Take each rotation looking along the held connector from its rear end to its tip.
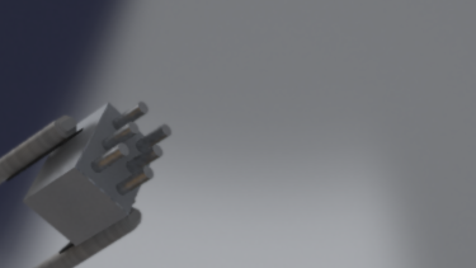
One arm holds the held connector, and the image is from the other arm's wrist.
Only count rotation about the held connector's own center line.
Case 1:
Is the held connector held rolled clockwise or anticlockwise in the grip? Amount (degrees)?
Clockwise, 19°
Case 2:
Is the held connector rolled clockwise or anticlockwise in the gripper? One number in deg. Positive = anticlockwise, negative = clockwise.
-19
